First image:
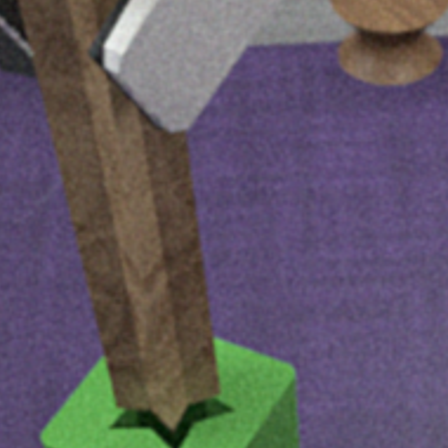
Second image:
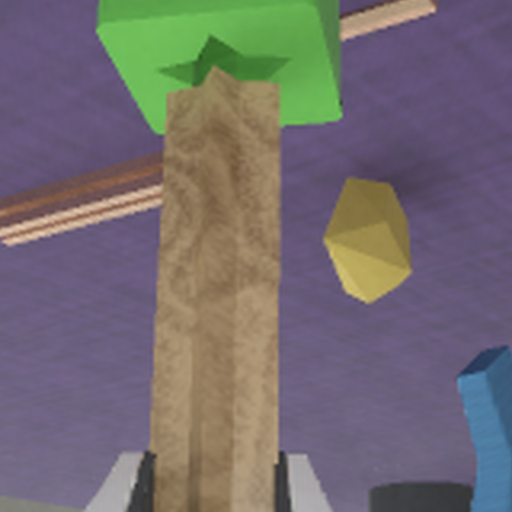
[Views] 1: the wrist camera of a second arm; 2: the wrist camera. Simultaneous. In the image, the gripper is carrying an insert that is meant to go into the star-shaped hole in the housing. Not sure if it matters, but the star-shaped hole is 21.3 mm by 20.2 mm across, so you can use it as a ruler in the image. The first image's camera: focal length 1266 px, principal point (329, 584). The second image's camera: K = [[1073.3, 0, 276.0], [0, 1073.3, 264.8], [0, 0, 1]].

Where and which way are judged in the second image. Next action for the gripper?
It's lined up and straight, so guide it straight in.
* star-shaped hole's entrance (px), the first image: (170, 403)
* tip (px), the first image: (167, 388)
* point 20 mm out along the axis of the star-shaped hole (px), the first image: (153, 315)
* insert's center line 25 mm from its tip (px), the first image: (145, 272)
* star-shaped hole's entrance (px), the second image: (227, 76)
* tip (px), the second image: (226, 97)
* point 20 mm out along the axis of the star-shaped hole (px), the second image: (224, 196)
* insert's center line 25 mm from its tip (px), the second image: (223, 251)
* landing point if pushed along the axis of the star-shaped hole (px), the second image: (227, 76)
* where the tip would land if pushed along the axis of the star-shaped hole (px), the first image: (170, 403)
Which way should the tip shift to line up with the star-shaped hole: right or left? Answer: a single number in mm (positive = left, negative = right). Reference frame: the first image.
0.0
